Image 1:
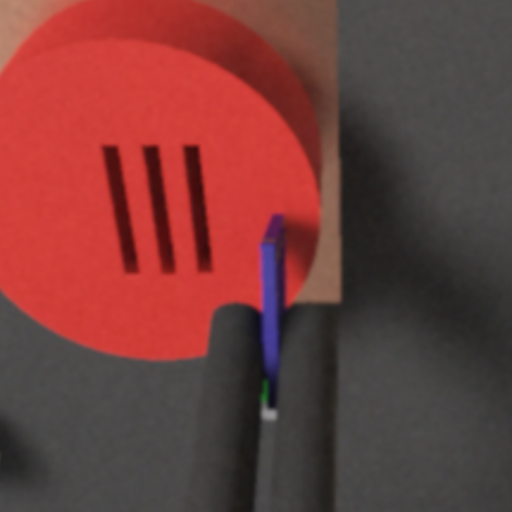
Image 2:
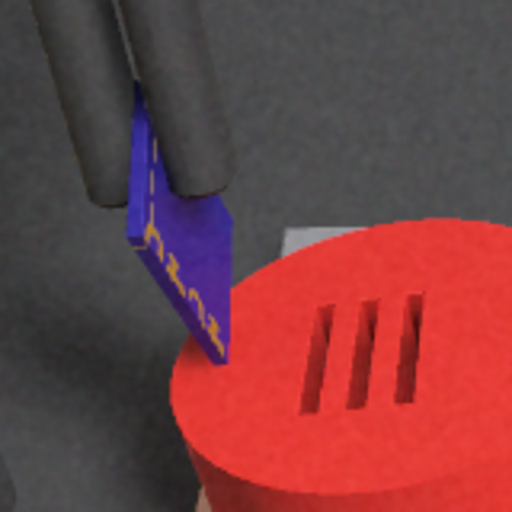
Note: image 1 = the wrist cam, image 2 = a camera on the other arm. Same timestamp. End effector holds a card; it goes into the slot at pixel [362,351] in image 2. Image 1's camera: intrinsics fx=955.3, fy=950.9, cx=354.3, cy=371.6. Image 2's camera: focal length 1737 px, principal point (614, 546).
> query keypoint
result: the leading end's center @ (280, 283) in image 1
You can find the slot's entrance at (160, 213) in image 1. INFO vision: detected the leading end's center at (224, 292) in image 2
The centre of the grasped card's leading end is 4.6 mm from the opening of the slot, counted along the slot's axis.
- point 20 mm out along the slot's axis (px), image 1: (141, 279)
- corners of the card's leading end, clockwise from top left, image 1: (272, 213), (284, 213), (288, 350), (276, 350)
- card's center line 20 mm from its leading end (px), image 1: (274, 310)
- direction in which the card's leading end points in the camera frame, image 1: [-0.03, -0.29, 0.96]
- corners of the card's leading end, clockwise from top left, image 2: (219, 222), (233, 220), (229, 365), (214, 367)
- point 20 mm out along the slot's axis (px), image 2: (327, 228)
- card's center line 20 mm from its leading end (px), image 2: (172, 210)
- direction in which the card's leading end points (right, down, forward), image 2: [0.13, 0.40, 0.91]
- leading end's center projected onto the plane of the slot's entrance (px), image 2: (233, 318)
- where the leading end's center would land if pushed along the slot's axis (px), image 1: (282, 269)
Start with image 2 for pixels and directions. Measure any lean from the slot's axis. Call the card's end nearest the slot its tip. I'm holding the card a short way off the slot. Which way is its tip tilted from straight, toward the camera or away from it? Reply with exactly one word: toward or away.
away
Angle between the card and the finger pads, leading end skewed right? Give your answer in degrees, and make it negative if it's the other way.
2
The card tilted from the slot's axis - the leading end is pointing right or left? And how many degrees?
7 deg right
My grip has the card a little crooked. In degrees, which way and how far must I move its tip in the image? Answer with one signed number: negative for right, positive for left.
7°
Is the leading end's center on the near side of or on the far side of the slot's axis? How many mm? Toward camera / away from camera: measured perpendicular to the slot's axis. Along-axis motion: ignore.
16.3 mm to the far side
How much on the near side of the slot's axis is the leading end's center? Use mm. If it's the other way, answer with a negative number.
-16.3
